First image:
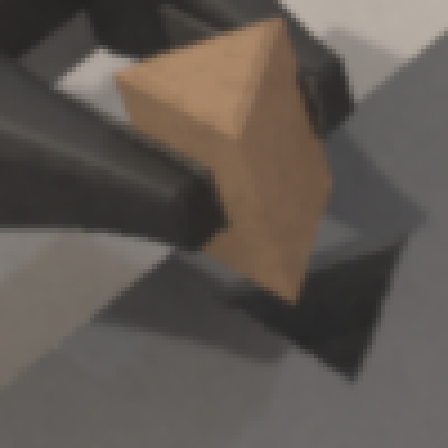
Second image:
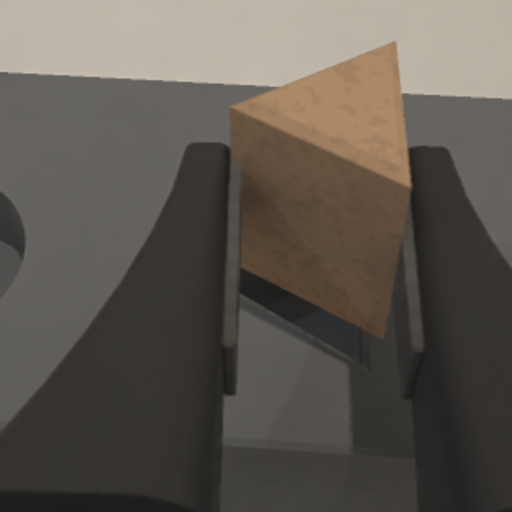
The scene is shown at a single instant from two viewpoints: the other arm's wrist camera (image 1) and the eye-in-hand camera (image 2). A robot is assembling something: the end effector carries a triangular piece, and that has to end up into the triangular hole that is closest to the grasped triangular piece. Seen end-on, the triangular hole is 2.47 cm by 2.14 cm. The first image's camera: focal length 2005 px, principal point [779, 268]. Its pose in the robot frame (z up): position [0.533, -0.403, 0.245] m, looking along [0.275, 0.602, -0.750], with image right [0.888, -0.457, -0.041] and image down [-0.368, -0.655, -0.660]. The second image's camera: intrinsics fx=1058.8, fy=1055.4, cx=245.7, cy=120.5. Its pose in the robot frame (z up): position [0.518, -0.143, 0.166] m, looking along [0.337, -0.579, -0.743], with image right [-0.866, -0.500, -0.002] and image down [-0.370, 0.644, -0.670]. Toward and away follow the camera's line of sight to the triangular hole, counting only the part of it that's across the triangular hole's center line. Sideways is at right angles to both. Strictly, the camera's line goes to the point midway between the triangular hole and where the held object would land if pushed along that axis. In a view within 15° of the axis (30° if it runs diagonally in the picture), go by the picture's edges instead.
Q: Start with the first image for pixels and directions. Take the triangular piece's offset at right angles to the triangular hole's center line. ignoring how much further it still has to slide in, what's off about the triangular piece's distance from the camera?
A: it's too far
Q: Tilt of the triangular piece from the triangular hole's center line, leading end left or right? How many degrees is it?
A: 0°
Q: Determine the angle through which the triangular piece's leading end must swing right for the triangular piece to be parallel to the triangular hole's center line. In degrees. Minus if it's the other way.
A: 0
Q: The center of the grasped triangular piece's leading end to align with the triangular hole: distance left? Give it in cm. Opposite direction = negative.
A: -0.5
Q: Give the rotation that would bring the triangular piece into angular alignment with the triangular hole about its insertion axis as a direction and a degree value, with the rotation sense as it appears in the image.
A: clockwise 3 deg
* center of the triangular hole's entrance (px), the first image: [326, 302]
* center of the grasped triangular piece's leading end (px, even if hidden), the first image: [270, 245]
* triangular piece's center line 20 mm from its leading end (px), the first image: [232, 136]
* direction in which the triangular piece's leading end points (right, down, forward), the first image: [0.04, 0.66, 0.75]
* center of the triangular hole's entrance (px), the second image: [310, 276]
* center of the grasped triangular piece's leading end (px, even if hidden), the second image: [329, 269]
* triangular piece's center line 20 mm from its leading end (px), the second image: [339, 169]
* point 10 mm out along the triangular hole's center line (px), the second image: [314, 233]
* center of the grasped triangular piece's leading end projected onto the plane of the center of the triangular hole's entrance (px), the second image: [325, 311]
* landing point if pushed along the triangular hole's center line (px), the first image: [287, 294]
